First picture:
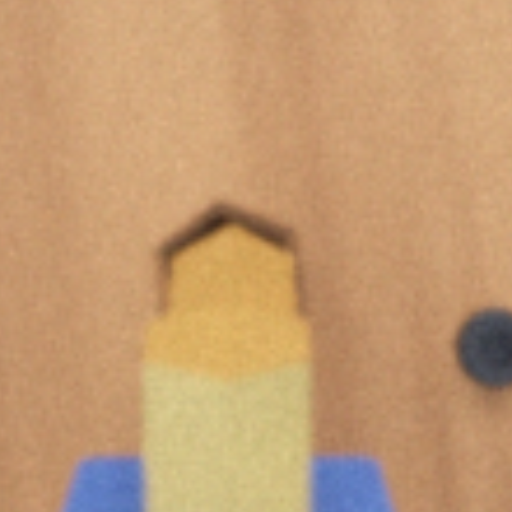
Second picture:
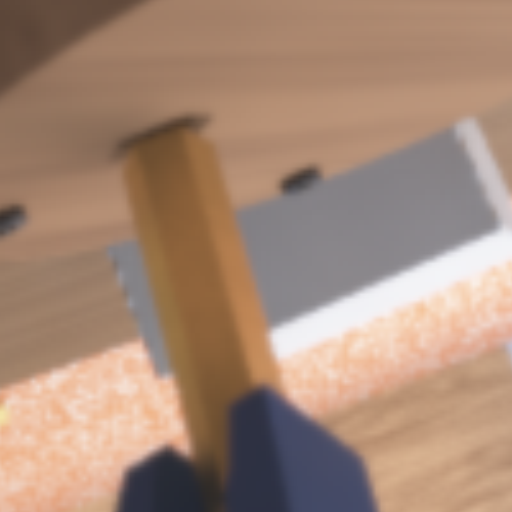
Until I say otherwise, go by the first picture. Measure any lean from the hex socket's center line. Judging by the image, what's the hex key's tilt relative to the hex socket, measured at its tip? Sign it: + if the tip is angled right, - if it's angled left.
6°
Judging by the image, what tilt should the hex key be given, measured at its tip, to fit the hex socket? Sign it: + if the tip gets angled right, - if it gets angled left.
-6°
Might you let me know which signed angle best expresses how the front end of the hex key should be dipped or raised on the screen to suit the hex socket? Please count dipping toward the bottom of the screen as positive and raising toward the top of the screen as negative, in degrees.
+20°
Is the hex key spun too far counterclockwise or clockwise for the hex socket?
Clockwise
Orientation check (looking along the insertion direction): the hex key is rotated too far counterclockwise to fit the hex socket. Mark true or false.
False
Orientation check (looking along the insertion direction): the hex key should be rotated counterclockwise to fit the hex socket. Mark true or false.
True
